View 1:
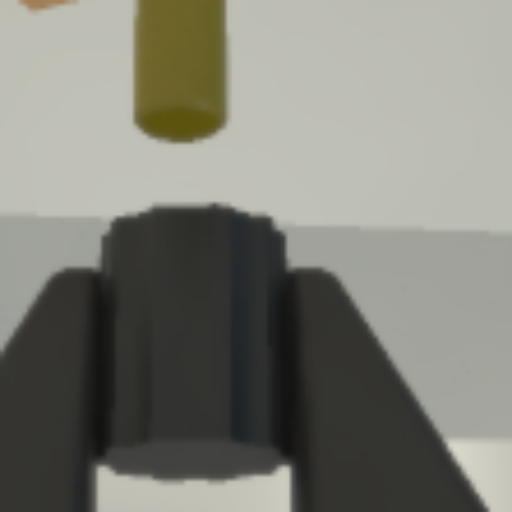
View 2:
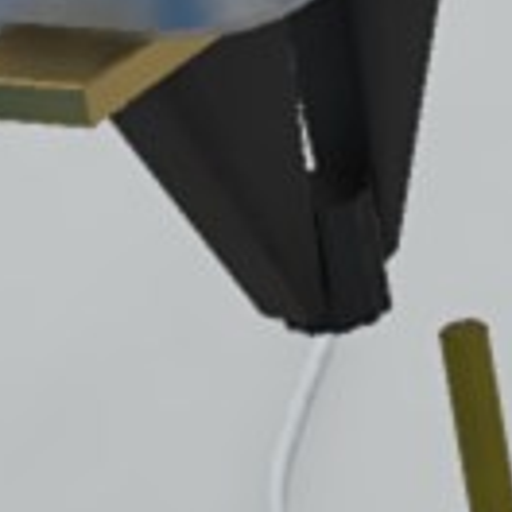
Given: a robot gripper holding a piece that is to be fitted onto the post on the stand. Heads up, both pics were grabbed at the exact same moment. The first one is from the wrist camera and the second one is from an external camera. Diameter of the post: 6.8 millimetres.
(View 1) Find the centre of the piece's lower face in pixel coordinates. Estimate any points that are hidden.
x=193, y=238
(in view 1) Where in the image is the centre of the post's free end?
x=180, y=125
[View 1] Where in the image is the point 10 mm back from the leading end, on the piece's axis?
x=193, y=355
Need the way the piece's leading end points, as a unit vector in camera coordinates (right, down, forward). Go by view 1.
[0.00, -0.90, 0.43]
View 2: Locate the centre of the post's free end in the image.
x=462, y=328
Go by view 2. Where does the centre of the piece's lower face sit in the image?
x=337, y=311
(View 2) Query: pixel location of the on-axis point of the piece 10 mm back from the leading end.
x=325, y=246
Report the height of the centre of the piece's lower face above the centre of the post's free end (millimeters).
1.1
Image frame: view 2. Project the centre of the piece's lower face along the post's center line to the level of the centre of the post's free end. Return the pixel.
x=339, y=319
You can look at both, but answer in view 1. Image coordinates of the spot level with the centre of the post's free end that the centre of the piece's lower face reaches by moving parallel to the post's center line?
x=193, y=225
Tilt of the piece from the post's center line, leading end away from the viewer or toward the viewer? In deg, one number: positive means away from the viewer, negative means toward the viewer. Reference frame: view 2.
0.0
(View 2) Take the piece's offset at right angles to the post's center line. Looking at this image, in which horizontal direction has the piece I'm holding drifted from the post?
To the left.
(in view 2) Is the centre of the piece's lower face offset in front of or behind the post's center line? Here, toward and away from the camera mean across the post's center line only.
behind
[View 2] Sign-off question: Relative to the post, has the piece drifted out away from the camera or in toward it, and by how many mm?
Out away from the camera, 10.4 mm
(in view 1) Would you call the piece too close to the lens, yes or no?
No
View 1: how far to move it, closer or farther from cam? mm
closer, 19.3 mm
